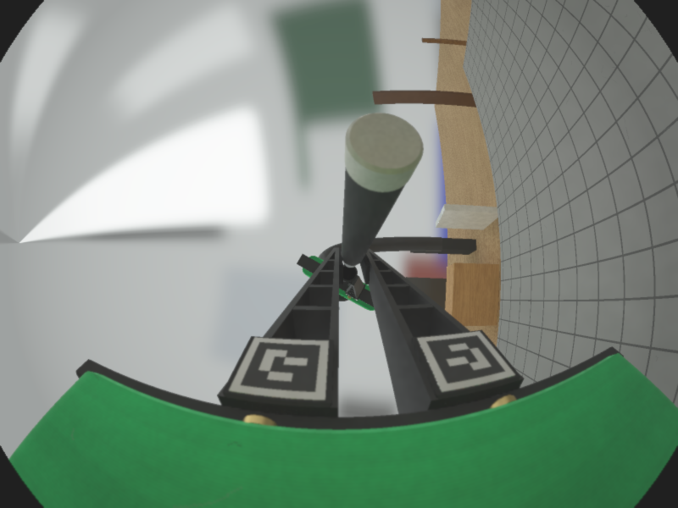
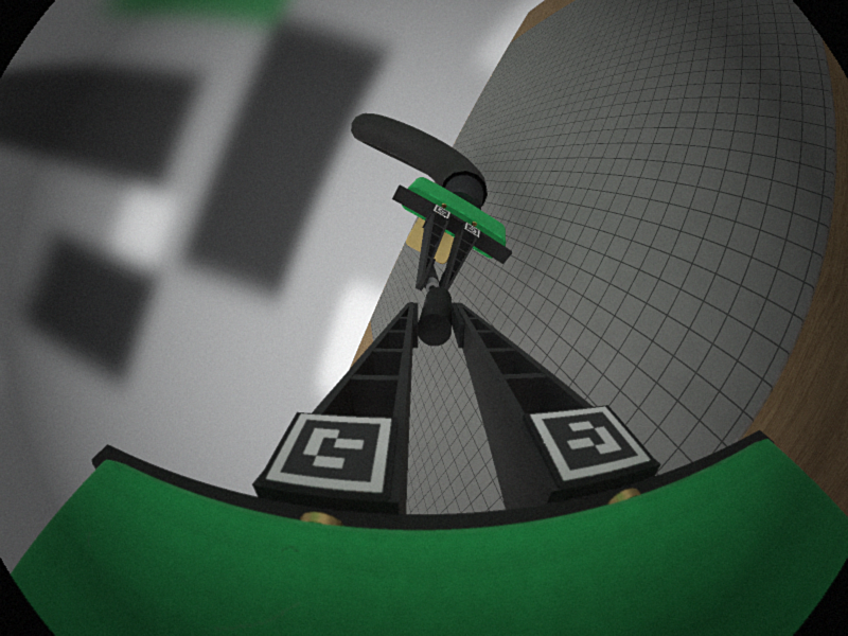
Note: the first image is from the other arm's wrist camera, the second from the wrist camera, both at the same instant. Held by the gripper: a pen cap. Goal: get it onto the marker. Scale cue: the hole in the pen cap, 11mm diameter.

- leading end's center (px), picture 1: (348, 272)
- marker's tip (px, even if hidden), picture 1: (350, 262)
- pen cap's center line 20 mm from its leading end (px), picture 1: (345, 273)
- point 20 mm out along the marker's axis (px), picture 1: (348, 267)
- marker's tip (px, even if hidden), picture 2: (433, 292)
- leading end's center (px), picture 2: (438, 299)
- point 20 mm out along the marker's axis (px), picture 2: (434, 300)
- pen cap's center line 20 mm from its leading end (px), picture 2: (436, 311)
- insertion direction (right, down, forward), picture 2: [-0.01, -0.30, 0.95]

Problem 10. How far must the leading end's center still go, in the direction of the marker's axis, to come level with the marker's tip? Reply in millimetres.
Hard to tell from this far: probably 22 to 42 mm. A closer look would settle it.
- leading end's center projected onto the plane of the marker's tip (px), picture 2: (435, 288)
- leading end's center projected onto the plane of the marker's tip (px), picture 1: (350, 267)

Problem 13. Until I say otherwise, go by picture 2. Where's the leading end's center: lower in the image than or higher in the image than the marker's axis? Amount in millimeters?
2.7 mm higher

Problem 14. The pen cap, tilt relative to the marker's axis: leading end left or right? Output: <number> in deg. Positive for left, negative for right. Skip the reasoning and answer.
-6

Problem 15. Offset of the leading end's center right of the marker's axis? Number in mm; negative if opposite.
1.6

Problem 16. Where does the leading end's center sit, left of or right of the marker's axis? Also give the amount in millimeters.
1.6 mm right
